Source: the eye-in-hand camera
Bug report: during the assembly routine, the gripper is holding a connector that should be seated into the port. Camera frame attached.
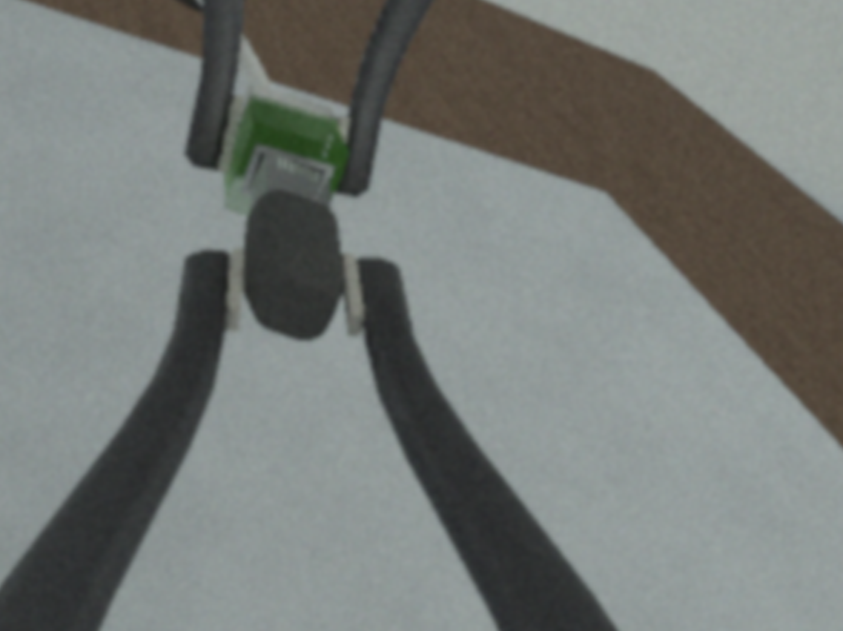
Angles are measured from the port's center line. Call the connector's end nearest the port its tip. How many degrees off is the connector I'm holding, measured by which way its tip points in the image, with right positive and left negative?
5°

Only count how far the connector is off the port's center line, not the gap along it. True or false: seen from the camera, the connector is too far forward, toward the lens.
True

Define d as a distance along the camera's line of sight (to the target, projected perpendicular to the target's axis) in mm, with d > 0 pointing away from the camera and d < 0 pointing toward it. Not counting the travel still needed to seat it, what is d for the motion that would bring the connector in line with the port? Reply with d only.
1.8

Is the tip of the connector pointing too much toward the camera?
Yes

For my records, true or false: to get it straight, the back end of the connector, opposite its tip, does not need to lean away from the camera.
True

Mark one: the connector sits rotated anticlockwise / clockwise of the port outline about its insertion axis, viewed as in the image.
clockwise

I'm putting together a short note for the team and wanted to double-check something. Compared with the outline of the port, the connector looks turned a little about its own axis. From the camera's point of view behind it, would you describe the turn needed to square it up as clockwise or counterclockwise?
Counterclockwise
